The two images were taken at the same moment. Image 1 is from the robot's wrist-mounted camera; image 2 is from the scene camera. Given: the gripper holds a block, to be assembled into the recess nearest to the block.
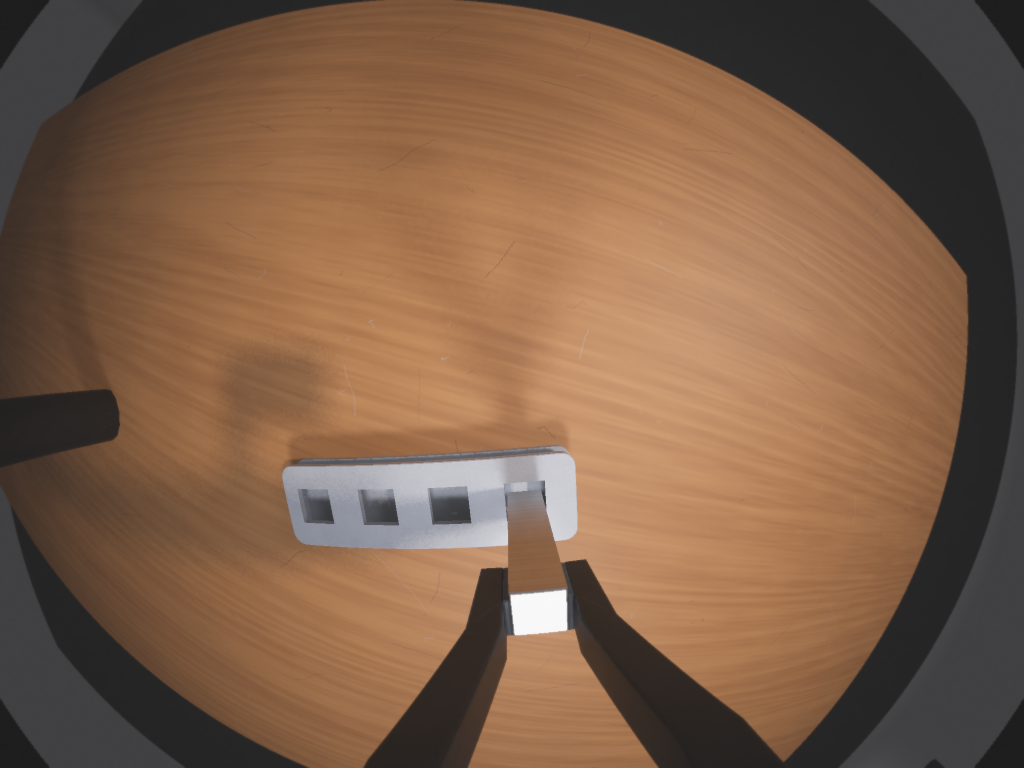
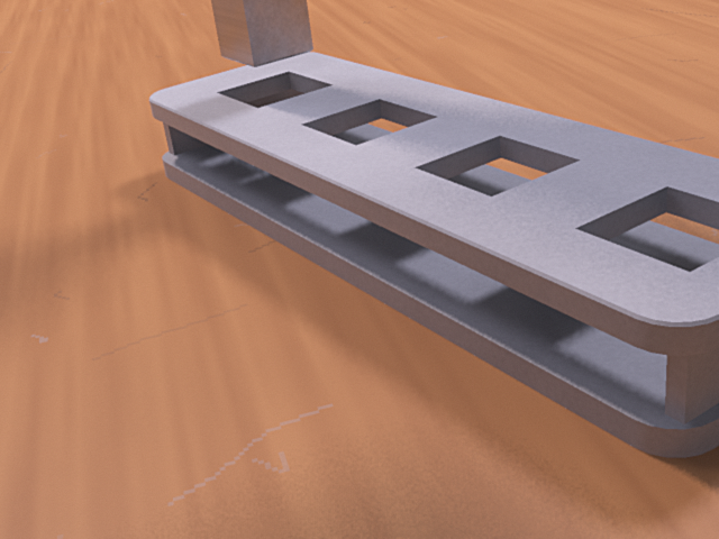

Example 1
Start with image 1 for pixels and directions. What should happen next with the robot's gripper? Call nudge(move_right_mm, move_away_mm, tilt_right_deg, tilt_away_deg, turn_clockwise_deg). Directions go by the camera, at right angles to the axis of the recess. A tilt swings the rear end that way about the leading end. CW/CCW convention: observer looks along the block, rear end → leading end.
nudge(0.5, 0.7, 0, 0, 0)
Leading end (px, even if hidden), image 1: [525, 505]
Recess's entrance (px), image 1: [525, 501]
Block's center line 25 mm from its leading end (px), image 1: [528, 528]
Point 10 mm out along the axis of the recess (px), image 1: [526, 508]
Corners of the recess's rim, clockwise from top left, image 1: [503, 483], [544, 480], [547, 517], [507, 521]
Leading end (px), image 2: [267, 54]
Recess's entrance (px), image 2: [274, 88]
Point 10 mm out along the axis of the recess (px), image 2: [267, 45]
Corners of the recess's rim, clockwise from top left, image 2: [216, 92], [288, 71], [333, 84], [257, 108]
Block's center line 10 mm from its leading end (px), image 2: [259, 9]
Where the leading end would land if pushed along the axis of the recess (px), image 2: [272, 89]
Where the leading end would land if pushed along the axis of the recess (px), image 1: [524, 499]
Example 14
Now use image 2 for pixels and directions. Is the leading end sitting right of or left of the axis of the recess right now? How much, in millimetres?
0.3 mm left
